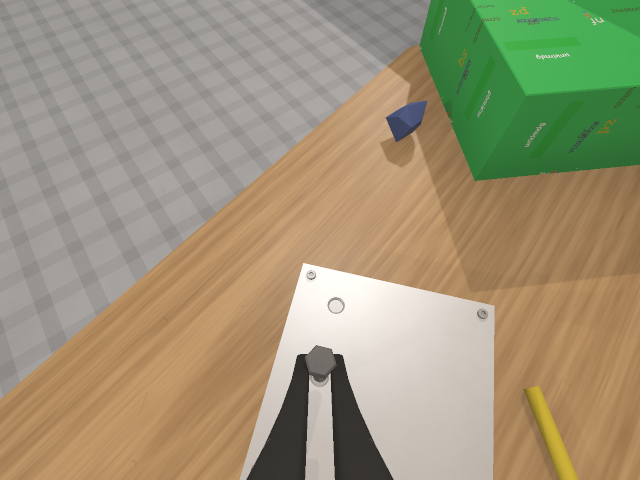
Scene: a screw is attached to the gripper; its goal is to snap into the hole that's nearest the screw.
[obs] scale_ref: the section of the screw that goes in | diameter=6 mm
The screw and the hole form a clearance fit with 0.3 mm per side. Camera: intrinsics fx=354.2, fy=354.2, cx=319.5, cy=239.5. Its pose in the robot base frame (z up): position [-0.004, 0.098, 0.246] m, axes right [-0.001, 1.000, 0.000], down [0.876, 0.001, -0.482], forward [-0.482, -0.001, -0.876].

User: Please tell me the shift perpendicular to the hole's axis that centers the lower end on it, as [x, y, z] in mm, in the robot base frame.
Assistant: [0.0, -0.2, 0.0]

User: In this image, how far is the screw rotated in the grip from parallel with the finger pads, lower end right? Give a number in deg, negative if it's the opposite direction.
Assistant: -0.4
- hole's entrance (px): (319, 377)
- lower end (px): (320, 374)
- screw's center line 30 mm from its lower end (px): (320, 361)
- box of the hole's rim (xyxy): [311, 368, 327, 385]
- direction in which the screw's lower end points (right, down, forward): [-0.01, 0.48, 0.88]

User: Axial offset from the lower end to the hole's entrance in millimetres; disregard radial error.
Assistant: Hard to tell when looking along the axis: roughly 1 to 18 mm. A side view would help.
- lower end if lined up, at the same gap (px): (319, 374)
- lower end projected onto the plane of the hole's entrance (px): (320, 377)
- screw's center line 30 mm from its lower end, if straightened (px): (320, 361)
